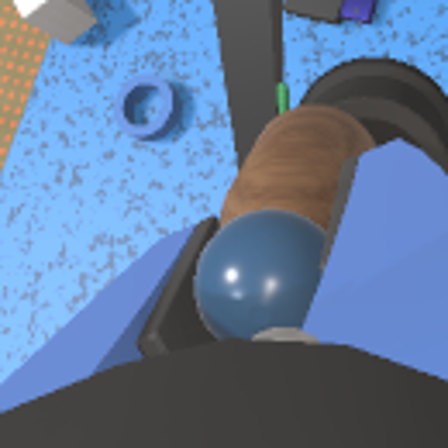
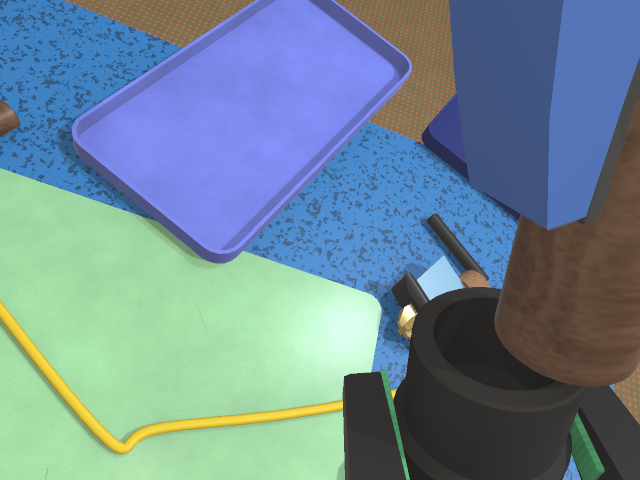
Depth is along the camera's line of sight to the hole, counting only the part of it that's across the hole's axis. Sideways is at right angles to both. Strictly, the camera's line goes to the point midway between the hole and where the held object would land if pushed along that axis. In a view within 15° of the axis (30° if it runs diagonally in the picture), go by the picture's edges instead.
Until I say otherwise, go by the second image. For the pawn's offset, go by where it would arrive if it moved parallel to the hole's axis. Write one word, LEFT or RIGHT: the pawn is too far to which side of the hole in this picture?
RIGHT
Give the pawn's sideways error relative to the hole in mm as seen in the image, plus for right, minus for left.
+7.4 mm
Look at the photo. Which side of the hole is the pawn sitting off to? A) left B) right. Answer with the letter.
B
